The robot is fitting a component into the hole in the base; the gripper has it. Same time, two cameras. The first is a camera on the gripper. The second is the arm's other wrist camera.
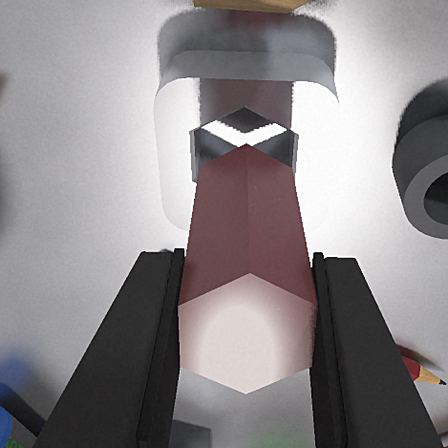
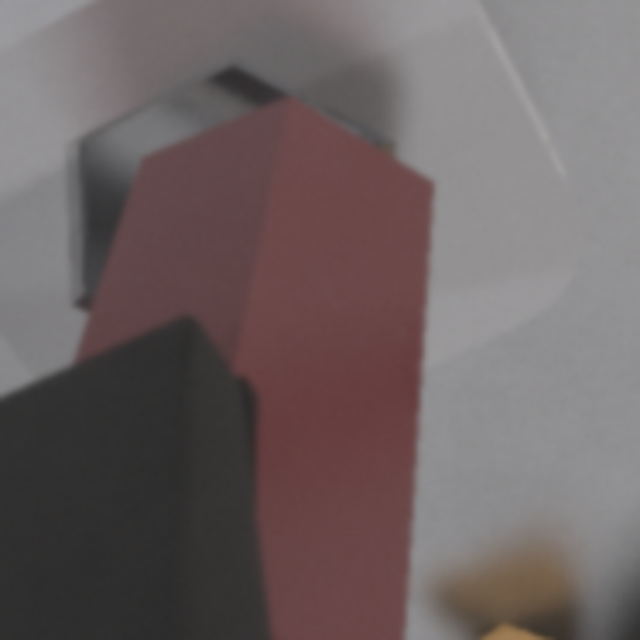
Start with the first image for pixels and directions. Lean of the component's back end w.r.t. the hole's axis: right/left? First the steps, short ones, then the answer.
Tip at (245, 191)
30 mm back along its center line: (246, 265)
If it were straight, that would be at (240, 285)
The difference has a component of 4.6 px right
At about 5.07 px/mm, that's 4.6 / 5.07 = 0.9 mm
Its back end leans asin(0.9 / 30) = 2° that way, so its tip points left
=> right
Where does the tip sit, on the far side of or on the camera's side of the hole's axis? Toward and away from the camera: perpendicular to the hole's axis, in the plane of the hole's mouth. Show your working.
The first image: tip at (245, 191), hole at (243, 158)
The second image: tip at (284, 239), hole at (230, 225)
Let g be the gap along the axis, d the offset away from the first image's camera, and s the offset to the right in the first image
s ≈ 0.8 mm
In the first image it looks 8.0 mm out along the axis: 0.58 g + 0.81 d = 8.0
In the second image it looks 1.4 mm out along the axis: 0.51 g - 0.34 d - 0.79 s = 1.4
Solving: g = 7.2 mm, d = 4.8 mm
=> far side
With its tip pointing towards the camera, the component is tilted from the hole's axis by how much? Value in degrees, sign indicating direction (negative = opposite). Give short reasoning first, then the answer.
Tip at (245, 191)
30 mm back along its center line: (246, 265)
If it were straight, that would be at (240, 285)
The difference has a component of 19.0 px towards the camera
At about 3.5 px/mm, that's 19.0 / 3.5 = 5.4 mm
Its back end leans asin(5.4 / 30) = 10° that way, so its tip points away from the camera
=> -10
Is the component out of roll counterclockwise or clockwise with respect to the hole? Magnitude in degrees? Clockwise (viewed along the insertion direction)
0°
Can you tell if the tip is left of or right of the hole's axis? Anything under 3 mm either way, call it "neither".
neither
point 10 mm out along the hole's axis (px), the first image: (242, 183)
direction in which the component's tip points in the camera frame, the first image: [-0.05, -0.44, 0.90]
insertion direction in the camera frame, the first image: [0.00, -0.59, 0.81]
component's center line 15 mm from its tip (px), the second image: (261, 359)
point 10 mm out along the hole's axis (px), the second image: (235, 292)
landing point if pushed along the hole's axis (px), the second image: (278, 194)
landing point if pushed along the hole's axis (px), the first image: (246, 174)
